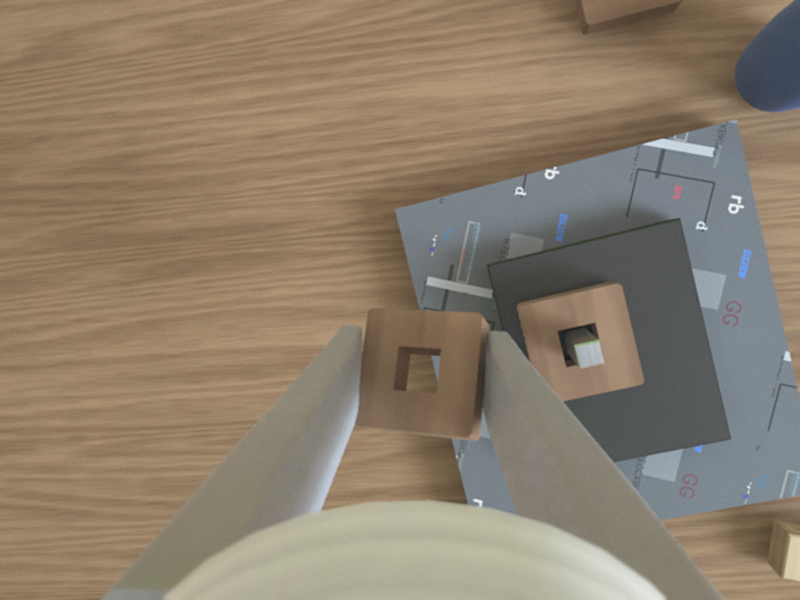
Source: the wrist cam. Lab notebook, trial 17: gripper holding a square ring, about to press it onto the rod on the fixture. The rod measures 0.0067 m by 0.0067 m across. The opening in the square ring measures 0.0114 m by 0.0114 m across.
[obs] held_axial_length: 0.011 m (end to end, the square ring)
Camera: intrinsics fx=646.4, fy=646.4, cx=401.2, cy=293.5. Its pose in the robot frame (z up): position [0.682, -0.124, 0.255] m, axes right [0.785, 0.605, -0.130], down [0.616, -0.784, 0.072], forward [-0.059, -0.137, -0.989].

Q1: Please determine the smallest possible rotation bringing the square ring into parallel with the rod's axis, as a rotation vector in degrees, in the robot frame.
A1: [10, 21, 0]
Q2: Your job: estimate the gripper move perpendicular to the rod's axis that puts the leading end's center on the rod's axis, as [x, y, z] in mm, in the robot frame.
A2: [31.1, 30.8, 0.0]
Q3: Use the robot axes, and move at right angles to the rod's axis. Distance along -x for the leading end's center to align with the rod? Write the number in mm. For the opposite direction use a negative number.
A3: -31.1
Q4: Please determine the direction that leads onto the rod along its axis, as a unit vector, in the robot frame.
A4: [0.00, 0.00, -1.00]
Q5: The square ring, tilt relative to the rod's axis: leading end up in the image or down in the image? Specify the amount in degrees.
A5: down, 20°
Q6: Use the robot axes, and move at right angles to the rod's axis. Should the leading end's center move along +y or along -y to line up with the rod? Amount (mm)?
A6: +y, 30.8 mm
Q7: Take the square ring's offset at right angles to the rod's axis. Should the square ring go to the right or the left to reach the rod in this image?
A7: The right
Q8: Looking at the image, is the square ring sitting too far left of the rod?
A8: Yes
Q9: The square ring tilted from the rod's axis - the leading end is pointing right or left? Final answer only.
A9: right
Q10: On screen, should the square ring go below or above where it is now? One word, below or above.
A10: above
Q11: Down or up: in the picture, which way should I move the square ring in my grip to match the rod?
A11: up
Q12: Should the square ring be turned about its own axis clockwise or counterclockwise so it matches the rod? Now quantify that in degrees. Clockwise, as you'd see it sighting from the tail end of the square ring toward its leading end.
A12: counterclockwise, 17°
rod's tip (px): [589, 354]
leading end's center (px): [428, 376]
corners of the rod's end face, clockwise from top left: [576, 346], [597, 342], [602, 362], [581, 367]
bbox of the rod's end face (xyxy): [576, 342, 602, 367]
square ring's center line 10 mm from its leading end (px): [417, 369]
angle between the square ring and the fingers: 34°
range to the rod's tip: 18.5 cm
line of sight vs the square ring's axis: 18°
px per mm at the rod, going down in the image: 3.6
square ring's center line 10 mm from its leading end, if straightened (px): [424, 384]
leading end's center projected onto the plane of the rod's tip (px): [431, 370]
